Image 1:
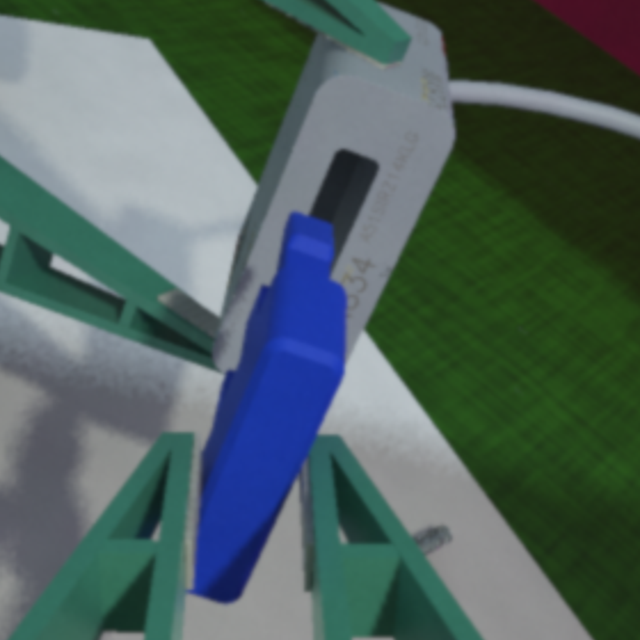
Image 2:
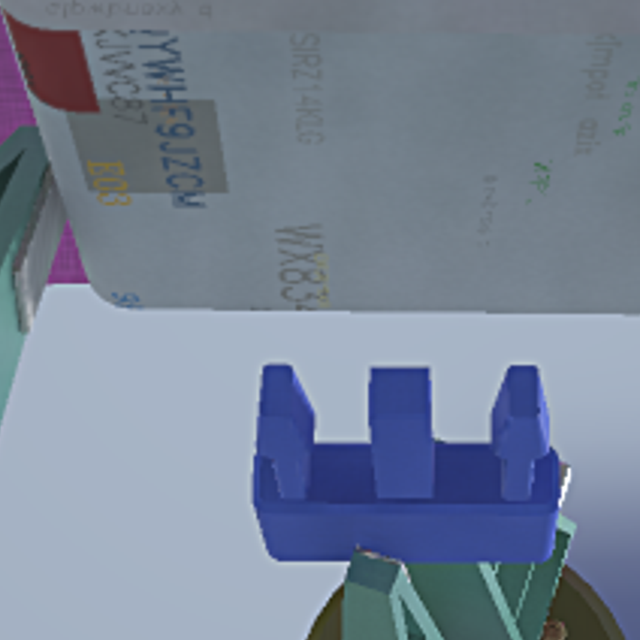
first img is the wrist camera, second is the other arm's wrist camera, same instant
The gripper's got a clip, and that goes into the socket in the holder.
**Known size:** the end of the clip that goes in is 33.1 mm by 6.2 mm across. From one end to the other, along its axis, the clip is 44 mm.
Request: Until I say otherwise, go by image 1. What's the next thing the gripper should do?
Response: Swing the clip's tail end 2° further from the camera, pivoting on its leading end. Move the clip 5.4 mm to the right and 2.7 mm further from the camera. Then slide it straight in.
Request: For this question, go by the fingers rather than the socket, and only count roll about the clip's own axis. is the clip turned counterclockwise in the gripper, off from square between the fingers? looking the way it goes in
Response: no
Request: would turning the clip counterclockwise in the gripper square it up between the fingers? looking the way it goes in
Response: yes
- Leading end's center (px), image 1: (274, 309)
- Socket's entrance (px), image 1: (318, 248)
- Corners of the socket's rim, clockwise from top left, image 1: (337, 145), (382, 162), (300, 342), (260, 327)
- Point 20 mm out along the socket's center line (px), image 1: (312, 308)
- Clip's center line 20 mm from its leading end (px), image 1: (265, 378)
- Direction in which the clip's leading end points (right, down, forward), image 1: [0.10, -0.54, 0.83]
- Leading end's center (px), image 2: (399, 390)
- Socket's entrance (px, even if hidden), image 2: (389, 219)
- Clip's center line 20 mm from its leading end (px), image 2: (404, 460)
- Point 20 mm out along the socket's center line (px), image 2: (388, 314)
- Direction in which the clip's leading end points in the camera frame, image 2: [-0.05, -0.51, -0.86]
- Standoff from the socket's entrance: 26.4 mm
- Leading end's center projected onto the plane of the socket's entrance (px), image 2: (402, 275)
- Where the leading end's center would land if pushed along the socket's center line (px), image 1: (286, 229)
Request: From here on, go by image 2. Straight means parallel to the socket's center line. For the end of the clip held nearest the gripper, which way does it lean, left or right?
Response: right
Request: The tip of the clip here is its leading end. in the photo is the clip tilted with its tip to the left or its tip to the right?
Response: left
